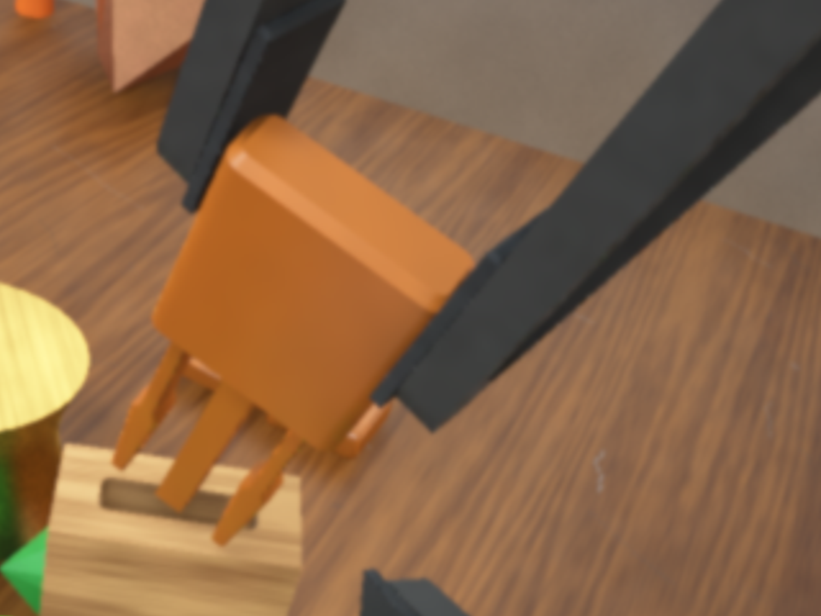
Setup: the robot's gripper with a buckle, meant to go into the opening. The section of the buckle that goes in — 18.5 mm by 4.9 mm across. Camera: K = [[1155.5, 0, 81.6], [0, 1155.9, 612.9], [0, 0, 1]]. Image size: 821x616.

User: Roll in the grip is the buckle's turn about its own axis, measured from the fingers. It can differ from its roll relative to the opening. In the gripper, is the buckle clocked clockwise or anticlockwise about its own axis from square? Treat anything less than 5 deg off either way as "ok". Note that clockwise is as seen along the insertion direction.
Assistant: Anticlockwise
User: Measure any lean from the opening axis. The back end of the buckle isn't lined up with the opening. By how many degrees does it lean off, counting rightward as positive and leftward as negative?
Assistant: +12°
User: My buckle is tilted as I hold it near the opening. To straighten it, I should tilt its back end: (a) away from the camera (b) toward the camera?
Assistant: a
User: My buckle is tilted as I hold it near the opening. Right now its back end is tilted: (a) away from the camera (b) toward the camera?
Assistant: b
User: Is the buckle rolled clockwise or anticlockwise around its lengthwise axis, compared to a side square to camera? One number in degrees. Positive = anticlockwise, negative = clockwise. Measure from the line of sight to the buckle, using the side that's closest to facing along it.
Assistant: -6
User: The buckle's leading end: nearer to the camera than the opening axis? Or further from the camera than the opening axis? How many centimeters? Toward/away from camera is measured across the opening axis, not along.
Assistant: Nearer, 0.47 cm
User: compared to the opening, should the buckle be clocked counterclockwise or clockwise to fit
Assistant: counterclockwise
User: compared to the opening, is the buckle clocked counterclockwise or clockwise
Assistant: clockwise
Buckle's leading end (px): (176, 492)
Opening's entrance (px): (178, 503)
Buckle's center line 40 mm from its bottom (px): (312, 275)
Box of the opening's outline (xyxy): [99, 477, 257, 529]
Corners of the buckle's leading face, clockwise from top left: (132, 437), (243, 520), (222, 548), (109, 463)
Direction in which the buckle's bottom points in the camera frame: [-0.23, 0.38, 0.90]
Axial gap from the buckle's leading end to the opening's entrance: 0.56 cm
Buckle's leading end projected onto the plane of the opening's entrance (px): (169, 526)
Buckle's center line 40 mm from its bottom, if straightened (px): (239, 168)
